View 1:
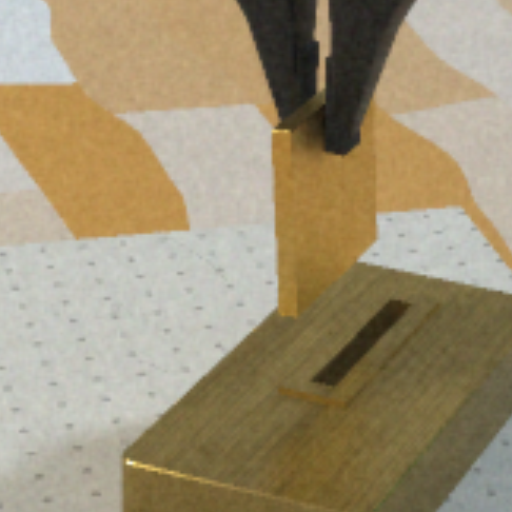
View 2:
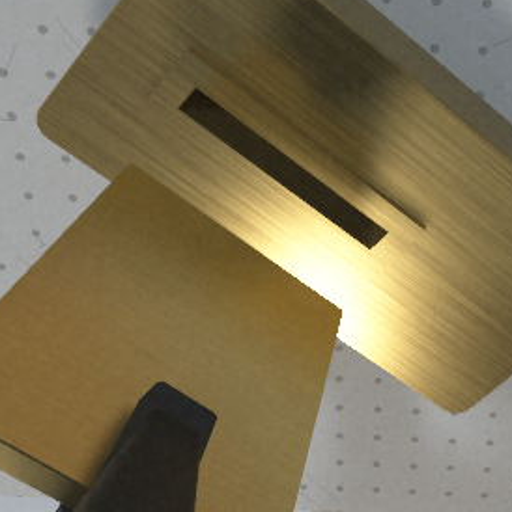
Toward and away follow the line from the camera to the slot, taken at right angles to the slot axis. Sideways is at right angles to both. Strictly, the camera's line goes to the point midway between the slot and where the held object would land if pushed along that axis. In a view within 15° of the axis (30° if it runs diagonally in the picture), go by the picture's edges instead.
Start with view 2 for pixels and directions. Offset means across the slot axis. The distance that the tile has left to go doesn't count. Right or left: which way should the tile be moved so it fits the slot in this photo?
right
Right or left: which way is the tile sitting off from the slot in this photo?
left
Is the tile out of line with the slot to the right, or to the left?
left
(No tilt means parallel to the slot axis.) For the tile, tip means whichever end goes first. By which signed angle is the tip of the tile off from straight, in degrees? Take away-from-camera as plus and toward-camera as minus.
-3°
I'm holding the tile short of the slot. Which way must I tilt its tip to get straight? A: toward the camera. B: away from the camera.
B
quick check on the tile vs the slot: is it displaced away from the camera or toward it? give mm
away from the camera, 10 mm
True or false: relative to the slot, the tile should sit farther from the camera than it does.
False
